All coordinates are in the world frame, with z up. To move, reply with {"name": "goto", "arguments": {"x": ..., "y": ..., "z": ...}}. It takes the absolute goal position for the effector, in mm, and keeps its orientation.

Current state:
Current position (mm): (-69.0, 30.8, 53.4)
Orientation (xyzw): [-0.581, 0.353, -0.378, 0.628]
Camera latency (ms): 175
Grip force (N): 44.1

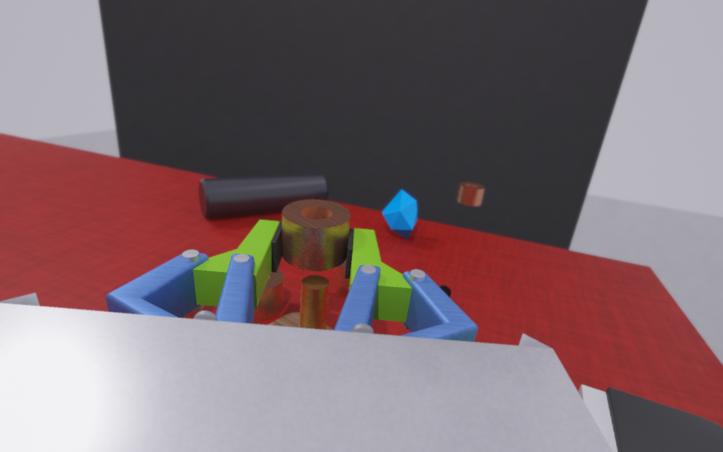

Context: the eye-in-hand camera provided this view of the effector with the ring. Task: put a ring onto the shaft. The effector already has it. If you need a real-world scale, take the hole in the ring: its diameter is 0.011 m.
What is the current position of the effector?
(-69.0, 30.8, 53.4)
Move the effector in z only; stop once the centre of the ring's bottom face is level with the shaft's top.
{"name": "goto", "arguments": {"x": -69.0, "y": 30.8, "z": 44.5}}
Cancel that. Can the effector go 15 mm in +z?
{"name": "goto", "arguments": {"x": -69.0, "y": 30.8, "z": 68.4}}
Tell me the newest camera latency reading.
175 ms
